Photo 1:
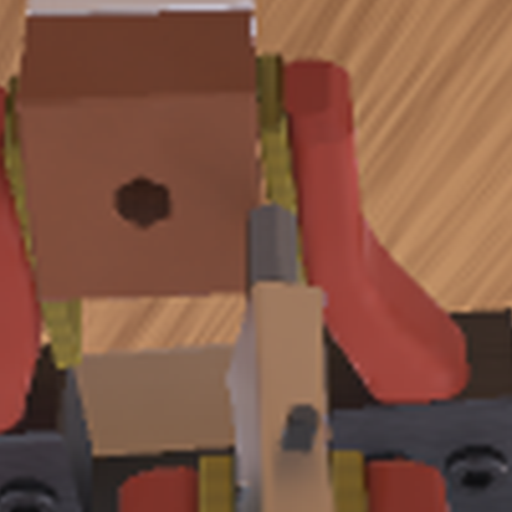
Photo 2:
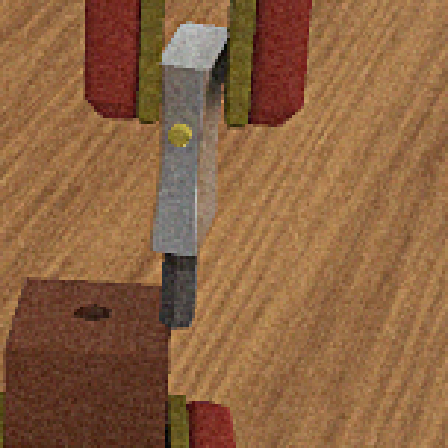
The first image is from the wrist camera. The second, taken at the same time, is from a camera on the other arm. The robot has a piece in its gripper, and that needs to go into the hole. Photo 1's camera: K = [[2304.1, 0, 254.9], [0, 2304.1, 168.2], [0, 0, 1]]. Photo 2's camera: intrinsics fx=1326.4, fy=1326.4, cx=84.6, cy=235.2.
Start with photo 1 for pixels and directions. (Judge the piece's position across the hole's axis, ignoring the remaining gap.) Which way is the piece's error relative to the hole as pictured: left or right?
Right
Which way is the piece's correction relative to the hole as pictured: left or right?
Left
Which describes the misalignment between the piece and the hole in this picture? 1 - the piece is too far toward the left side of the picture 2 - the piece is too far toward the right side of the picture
2
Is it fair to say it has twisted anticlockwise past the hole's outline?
No
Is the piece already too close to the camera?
No
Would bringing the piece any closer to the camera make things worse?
No
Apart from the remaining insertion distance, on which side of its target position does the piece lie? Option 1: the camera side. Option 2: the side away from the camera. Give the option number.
2
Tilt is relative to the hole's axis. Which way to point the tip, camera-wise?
Away from the camera.
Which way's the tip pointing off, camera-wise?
Toward the camera.
